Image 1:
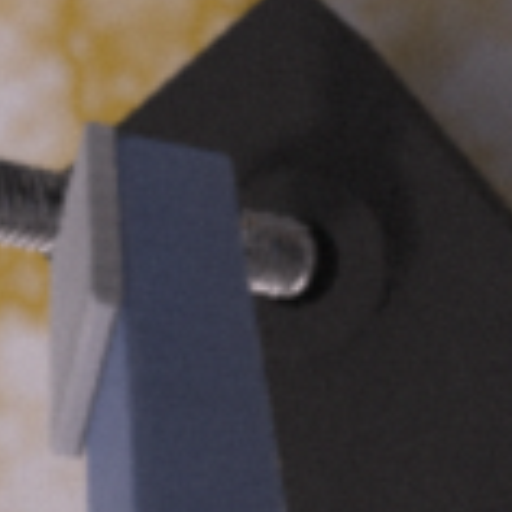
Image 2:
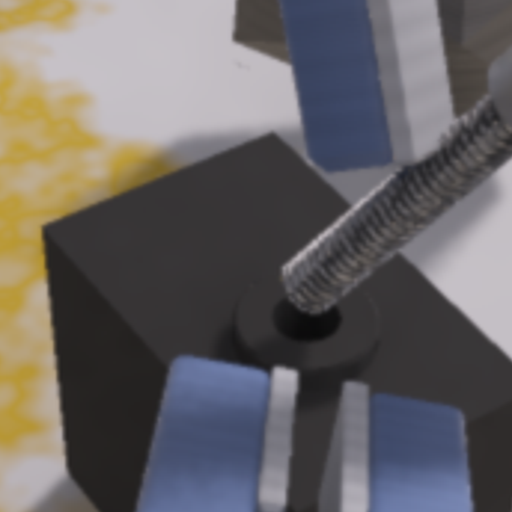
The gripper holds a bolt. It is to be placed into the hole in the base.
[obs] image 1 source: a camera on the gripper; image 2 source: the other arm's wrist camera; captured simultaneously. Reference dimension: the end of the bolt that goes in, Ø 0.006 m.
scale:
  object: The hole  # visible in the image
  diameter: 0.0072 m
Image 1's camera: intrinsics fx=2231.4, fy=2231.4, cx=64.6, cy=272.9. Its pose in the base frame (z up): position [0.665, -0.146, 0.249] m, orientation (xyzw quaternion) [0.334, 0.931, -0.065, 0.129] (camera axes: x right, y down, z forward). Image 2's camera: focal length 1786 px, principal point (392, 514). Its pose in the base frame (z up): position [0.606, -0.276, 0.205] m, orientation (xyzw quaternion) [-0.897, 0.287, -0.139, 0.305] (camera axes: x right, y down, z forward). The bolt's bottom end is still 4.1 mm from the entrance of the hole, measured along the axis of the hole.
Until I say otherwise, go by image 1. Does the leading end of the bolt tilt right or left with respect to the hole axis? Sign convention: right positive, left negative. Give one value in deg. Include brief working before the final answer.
Leading end at (289, 258)
20 mm back along its center line: (93, 220)
If it were straight, that would be at (234, 247)
The difference has a component of 152.7 px left
At about 13.86 px/mm, that's 152.7 / 13.86 = 11.0 mm
Its rear end leans asin(11.0 / 20) = 33° that way, so its leading end points right
Answer: +33

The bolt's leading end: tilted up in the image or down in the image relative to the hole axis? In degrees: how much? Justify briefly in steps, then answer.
Leading end at (289, 258)
20 mm back along its center line: (93, 220)
If it were straight, that would be at (234, 247)
The difference has a component of 31.8 px up in the image
At about 14.25 px/mm, that's 31.8 / 14.25 = 2.2 mm
Its rear end leans asin(2.2 / 20) = 6° that way, so its leading end points down in the image
Answer: down, 6 degrees
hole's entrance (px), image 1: (294, 261)
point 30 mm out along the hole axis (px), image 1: (210, 244)
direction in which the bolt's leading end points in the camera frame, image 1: [0.76, 0.13, 0.63]
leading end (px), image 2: (304, 288)
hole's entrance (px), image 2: (306, 317)
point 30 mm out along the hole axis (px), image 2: (319, 78)
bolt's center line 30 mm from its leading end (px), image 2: (497, 128)
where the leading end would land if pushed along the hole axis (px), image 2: (303, 317)
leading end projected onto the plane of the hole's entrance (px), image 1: (298, 260)

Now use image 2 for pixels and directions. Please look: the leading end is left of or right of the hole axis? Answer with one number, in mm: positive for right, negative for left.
-0.4

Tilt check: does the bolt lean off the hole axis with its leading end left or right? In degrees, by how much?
left, 33 degrees
